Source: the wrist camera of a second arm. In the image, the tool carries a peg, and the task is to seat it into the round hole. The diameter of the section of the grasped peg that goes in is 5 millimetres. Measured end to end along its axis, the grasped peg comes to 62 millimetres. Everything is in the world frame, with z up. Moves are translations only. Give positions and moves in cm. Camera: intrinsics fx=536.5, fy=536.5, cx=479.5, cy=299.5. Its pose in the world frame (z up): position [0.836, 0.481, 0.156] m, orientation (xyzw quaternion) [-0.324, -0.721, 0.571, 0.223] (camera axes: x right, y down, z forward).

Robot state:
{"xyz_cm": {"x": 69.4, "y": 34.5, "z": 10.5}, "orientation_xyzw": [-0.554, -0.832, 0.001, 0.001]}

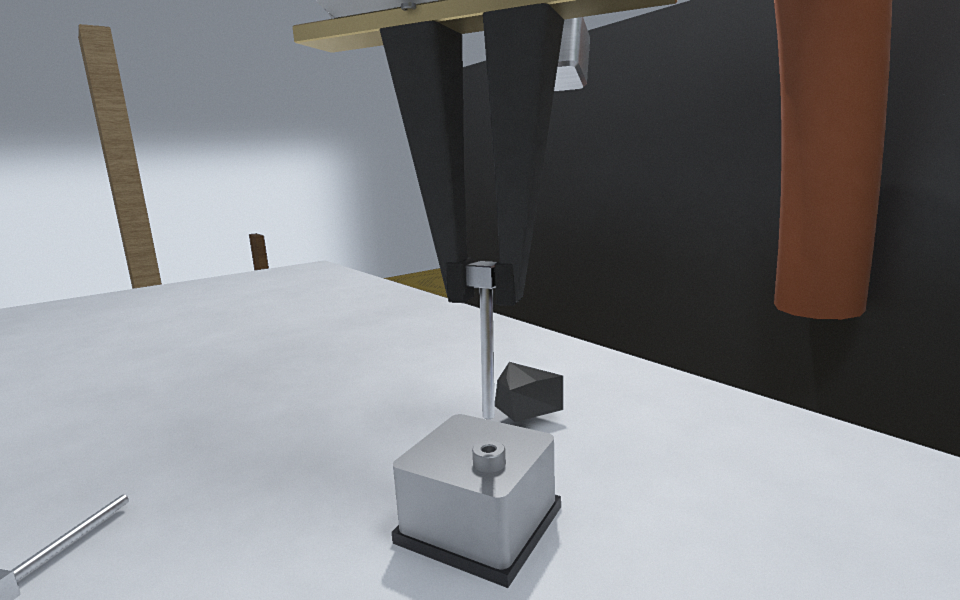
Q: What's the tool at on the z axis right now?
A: 10.5

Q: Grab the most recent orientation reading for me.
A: [-0.554, -0.832, 0.001, 0.001]

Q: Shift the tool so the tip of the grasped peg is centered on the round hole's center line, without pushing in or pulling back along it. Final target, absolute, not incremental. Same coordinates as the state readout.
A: {"x": 69.5, "y": 34.6, "z": 10.5}
